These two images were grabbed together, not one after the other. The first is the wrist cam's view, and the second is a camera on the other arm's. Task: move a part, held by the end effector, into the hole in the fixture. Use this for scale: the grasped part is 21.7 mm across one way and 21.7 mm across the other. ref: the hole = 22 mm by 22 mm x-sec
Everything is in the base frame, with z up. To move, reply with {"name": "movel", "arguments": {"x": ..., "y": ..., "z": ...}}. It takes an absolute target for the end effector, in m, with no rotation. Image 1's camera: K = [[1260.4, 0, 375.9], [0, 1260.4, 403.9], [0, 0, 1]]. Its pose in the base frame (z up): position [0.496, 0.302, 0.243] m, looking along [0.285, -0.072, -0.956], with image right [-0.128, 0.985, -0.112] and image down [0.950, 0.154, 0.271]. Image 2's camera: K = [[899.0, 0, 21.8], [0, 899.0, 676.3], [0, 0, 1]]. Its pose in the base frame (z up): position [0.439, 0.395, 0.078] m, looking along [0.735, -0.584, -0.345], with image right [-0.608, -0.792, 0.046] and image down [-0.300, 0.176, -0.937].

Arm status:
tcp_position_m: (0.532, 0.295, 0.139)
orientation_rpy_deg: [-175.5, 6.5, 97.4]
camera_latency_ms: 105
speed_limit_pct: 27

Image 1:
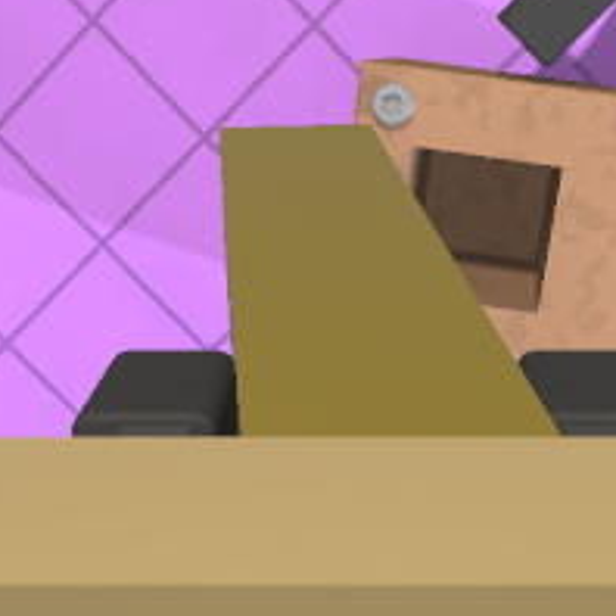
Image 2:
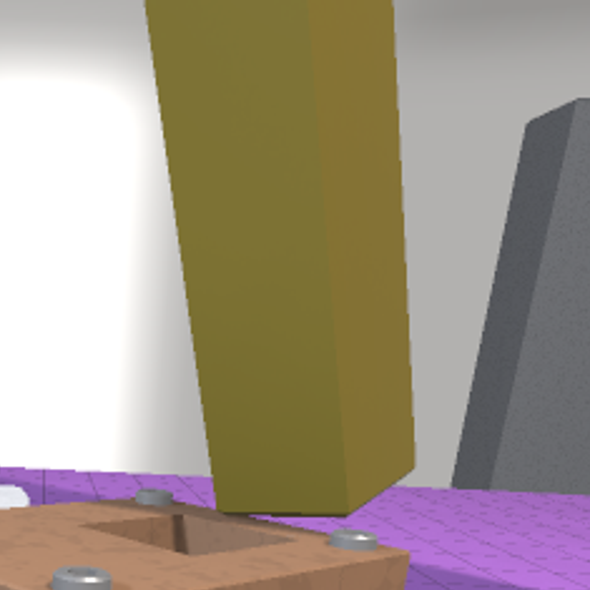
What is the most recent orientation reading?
[-175.5, 6.5, 97.4]
